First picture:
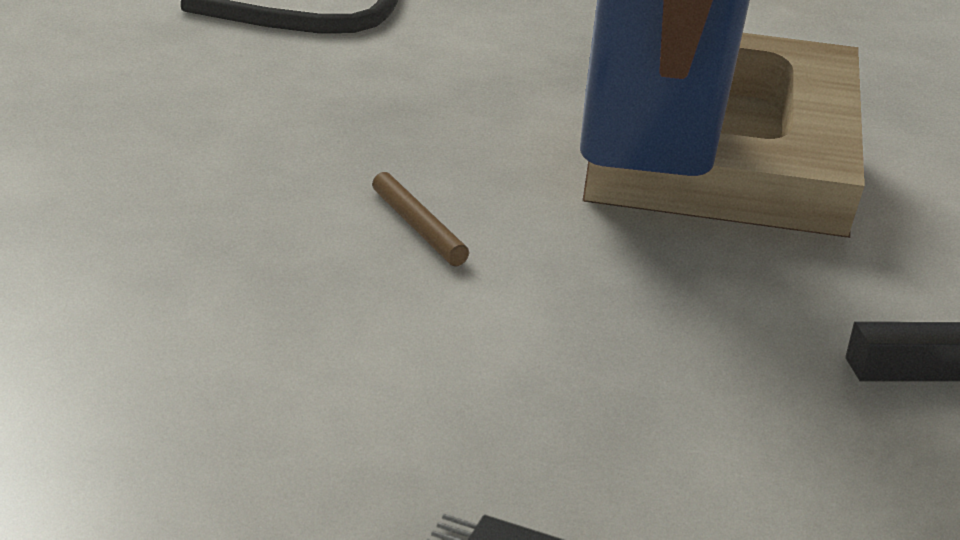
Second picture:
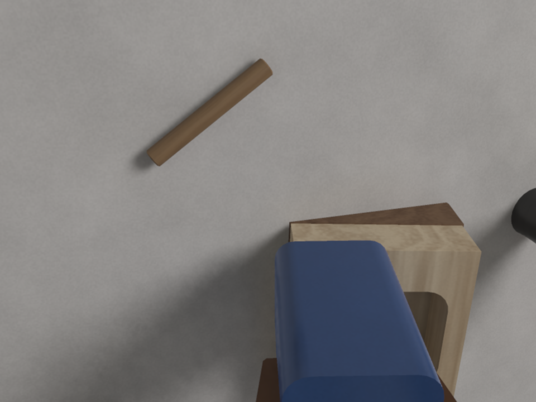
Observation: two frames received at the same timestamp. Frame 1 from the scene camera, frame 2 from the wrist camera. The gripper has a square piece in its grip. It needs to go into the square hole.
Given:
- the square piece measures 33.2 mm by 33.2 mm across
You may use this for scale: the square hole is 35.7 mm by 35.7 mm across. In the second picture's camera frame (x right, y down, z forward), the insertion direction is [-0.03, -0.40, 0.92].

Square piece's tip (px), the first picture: [648, 126]
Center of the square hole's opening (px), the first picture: [724, 88]
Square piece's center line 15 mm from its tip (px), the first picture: [656, 79]
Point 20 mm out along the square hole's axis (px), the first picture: [737, 26]
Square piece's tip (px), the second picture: [329, 289]
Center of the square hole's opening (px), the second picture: [386, 340]
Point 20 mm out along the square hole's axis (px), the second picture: [401, 383]
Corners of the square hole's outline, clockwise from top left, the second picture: [334, 291], [451, 292], [435, 385], [326, 385]
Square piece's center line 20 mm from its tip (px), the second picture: [338, 329]
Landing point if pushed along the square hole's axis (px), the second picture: [329, 289]
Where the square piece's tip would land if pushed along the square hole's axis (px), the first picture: [648, 127]

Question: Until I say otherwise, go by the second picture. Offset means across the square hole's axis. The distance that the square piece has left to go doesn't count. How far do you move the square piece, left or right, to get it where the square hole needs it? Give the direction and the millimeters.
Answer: 12.4 mm right

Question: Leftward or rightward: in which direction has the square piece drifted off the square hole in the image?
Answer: Leftward

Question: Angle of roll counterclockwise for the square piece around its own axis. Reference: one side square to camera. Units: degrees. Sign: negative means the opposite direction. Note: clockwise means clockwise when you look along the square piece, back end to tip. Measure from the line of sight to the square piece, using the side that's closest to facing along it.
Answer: -12

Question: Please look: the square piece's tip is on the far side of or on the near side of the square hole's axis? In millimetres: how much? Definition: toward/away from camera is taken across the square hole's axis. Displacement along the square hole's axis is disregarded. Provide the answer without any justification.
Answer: Near side, 23.6 mm

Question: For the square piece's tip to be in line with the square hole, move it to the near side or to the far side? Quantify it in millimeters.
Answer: Far side, 23.6 mm

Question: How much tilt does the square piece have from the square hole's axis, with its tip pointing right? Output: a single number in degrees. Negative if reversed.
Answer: 1

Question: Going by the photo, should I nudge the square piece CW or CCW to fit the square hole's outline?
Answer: Nudge it 2° CW.

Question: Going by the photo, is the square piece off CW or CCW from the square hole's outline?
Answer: It's off 2° CCW.

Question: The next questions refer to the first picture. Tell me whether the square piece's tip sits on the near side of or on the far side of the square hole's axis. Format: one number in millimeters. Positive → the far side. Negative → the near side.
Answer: -20.5

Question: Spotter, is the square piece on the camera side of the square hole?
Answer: Yes
